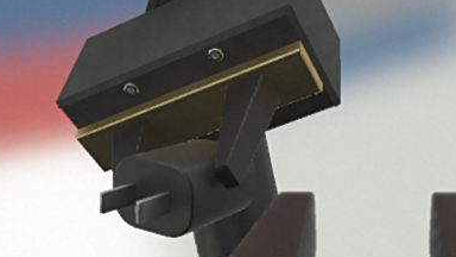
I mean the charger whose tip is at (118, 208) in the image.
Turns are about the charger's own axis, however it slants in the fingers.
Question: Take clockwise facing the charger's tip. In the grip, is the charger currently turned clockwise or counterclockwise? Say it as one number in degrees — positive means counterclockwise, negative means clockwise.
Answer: -28
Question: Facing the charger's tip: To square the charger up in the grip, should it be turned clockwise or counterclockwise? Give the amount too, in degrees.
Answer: 28 degrees counterclockwise
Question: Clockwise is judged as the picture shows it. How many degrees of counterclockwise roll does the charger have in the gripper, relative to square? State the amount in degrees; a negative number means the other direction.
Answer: -28
